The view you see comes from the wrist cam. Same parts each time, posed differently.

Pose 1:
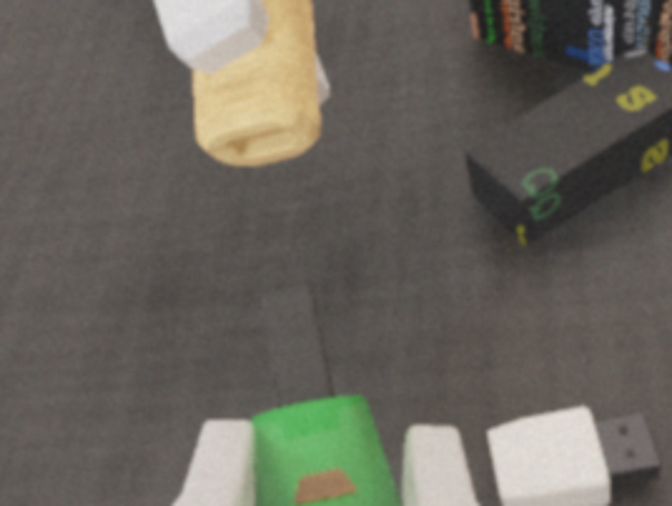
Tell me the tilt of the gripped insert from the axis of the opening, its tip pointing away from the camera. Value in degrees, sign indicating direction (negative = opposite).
3

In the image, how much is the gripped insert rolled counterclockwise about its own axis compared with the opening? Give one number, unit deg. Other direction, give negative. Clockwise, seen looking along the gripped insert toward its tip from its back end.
-23

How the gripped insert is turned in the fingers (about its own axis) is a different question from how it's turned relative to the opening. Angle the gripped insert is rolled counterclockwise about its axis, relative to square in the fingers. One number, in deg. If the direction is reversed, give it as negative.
1

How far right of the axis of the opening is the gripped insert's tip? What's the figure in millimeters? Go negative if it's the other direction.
2

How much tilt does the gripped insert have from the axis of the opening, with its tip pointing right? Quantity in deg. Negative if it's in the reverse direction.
-7

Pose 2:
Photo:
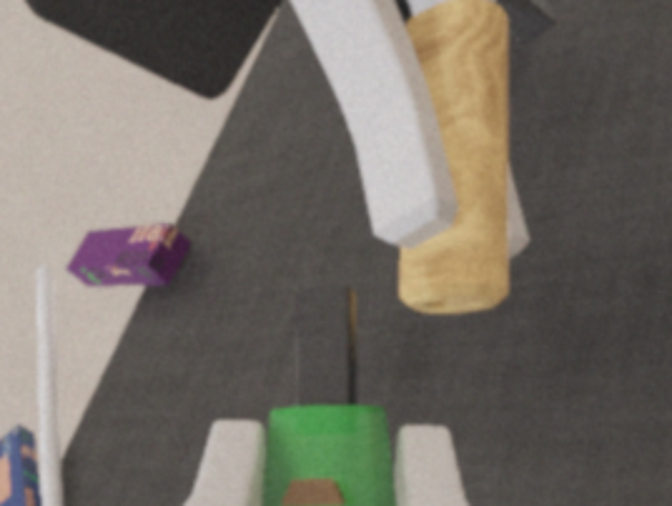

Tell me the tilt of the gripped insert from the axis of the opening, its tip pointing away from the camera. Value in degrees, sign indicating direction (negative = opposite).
2

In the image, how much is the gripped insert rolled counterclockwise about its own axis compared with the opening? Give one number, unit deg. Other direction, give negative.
-27

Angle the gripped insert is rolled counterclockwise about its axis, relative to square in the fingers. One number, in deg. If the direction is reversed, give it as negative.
16

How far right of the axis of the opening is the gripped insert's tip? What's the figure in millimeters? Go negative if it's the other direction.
-19

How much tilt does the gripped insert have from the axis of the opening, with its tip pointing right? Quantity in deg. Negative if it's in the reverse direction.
-2

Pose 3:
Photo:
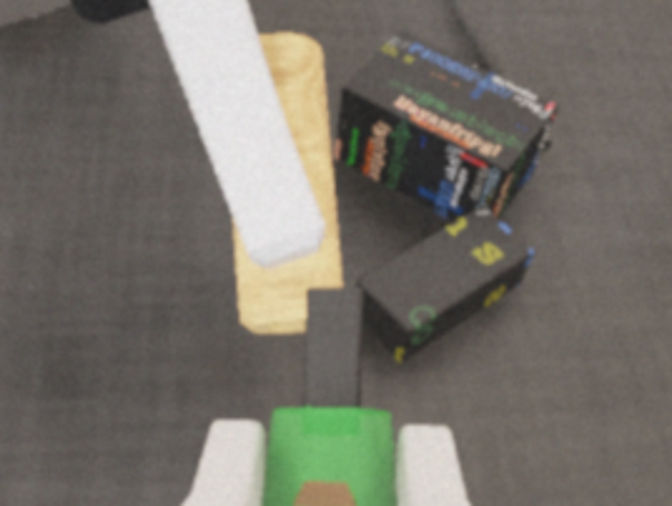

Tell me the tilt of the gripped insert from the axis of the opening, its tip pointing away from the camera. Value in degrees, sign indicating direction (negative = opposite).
0

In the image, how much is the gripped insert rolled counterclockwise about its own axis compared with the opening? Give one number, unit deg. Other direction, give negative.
4

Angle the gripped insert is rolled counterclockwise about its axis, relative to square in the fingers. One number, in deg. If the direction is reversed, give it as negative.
4

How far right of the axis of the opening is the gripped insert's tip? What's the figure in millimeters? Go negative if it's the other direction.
6

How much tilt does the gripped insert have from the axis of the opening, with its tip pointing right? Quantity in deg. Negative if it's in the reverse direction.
6

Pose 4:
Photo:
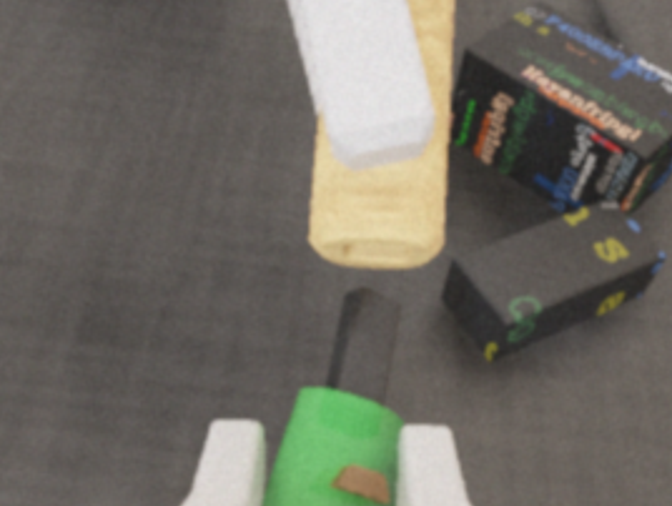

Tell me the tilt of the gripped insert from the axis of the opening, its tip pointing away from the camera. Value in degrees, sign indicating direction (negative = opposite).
9

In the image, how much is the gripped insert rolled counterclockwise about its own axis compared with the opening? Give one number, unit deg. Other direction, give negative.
-34

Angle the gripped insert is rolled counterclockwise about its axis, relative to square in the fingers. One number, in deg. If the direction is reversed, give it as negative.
-32

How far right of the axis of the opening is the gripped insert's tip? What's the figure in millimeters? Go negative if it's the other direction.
0

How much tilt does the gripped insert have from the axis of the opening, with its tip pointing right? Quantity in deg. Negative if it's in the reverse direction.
7

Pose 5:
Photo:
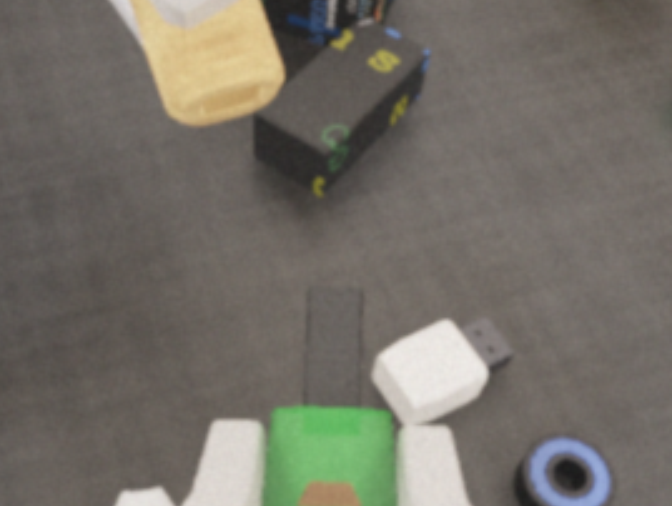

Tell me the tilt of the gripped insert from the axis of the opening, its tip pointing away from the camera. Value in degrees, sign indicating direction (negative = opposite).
6

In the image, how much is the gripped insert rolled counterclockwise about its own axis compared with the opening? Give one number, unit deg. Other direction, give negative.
7

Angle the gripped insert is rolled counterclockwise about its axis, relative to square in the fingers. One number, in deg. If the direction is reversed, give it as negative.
0

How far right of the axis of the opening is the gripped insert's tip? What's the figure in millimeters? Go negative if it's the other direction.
5

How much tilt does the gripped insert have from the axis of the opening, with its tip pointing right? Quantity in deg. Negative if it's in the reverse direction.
21

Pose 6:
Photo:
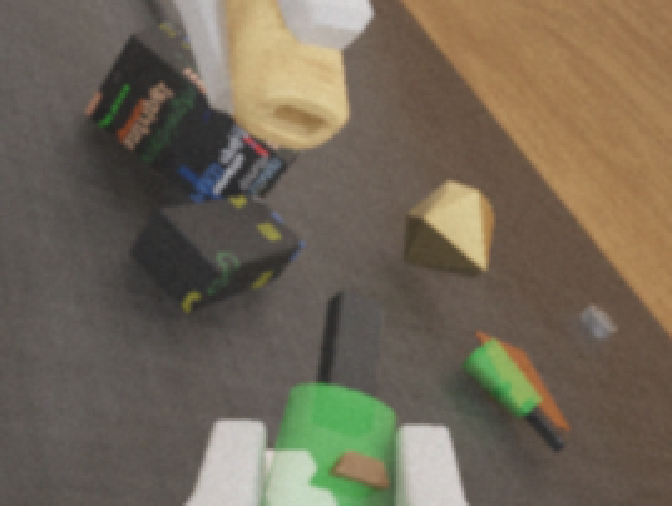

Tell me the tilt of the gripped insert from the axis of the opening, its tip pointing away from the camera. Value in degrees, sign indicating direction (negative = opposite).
10

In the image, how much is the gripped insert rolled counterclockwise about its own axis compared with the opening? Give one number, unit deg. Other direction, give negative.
7

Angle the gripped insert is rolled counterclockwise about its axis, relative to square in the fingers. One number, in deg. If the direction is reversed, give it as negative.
-31

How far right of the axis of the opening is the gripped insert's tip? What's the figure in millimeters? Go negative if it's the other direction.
6

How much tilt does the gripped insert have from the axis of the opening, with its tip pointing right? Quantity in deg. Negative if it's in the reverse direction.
12

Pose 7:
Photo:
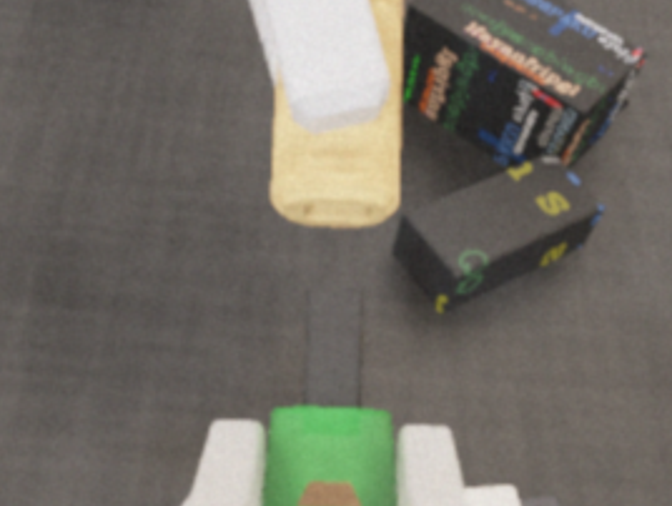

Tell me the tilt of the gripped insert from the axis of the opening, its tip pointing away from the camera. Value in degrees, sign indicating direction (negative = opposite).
0

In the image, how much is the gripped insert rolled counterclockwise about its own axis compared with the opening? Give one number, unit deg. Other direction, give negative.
0

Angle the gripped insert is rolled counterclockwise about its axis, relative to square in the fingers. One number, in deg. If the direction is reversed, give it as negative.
0

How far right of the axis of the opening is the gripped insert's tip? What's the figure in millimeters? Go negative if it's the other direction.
0

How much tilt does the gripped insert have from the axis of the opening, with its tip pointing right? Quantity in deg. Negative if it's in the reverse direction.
0

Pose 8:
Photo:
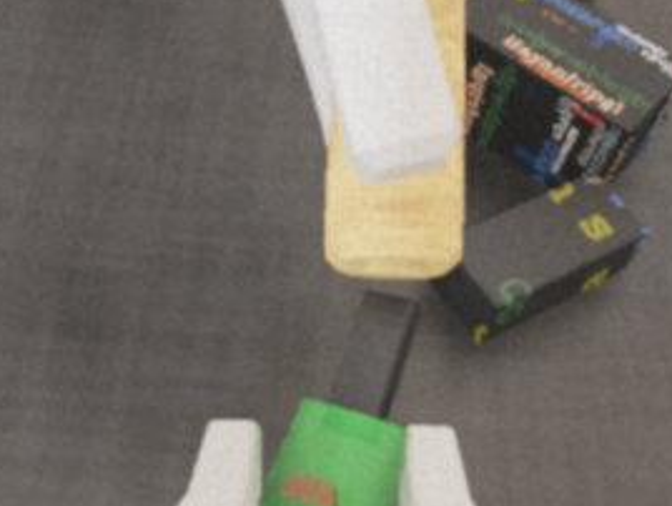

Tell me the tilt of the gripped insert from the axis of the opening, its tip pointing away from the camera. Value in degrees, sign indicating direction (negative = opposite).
0

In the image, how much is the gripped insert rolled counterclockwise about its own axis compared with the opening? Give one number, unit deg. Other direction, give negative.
24

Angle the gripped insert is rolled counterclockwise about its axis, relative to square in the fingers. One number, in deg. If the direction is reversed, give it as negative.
24

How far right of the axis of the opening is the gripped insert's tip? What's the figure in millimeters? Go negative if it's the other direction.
0

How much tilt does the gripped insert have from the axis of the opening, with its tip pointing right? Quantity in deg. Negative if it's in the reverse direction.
17
